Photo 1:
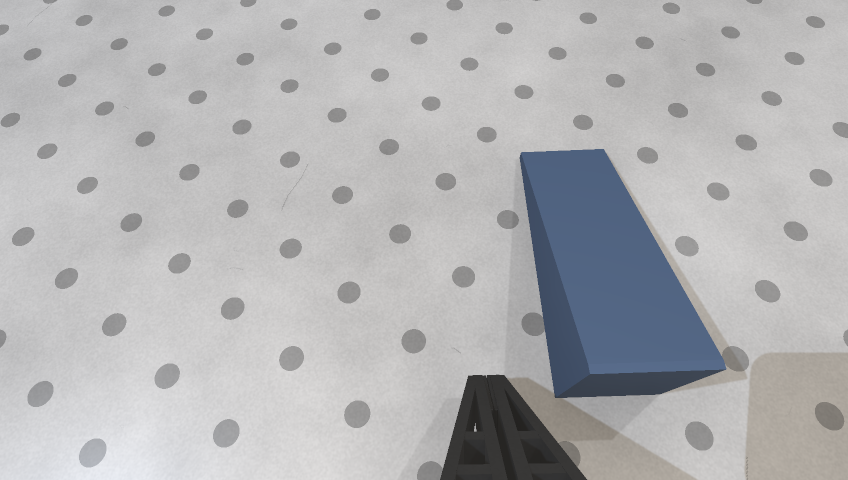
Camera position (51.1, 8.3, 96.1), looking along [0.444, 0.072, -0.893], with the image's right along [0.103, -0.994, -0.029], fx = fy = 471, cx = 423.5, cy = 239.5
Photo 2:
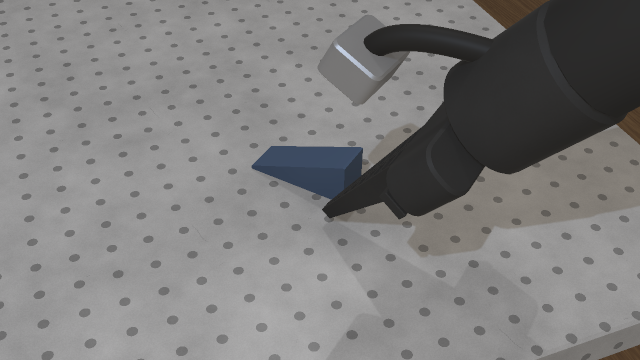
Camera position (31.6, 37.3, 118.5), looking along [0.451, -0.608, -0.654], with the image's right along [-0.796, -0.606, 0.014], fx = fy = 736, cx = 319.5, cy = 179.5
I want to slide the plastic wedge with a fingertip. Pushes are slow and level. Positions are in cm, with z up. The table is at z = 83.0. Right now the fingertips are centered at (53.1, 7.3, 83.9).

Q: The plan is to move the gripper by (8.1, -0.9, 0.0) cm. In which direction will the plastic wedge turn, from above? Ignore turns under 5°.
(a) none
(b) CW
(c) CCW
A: a
